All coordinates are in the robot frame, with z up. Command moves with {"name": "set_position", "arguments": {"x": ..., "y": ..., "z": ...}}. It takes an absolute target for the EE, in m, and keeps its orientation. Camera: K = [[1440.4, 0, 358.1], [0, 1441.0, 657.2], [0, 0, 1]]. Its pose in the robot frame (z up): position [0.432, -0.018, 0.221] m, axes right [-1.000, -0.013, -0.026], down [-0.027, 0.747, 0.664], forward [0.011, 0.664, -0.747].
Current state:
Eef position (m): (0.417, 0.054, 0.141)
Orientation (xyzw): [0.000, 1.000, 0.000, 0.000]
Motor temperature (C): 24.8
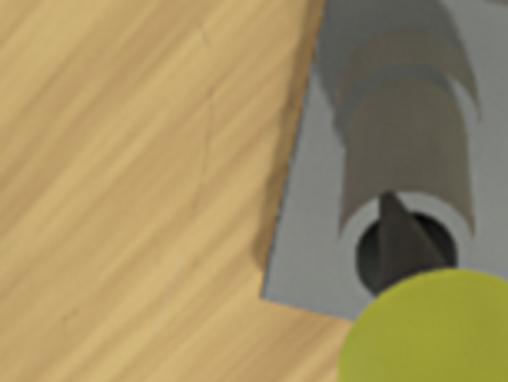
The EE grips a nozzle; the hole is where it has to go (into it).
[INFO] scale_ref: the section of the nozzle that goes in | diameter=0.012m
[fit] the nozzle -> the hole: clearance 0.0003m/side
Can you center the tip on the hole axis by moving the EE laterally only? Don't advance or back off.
{"name": "set_position", "arguments": {"x": 0.415, "y": 0.062, "z": 0.141}}
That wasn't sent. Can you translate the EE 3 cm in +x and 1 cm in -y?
{"name": "set_position", "arguments": {"x": 0.447, "y": 0.044, "z": 0.141}}
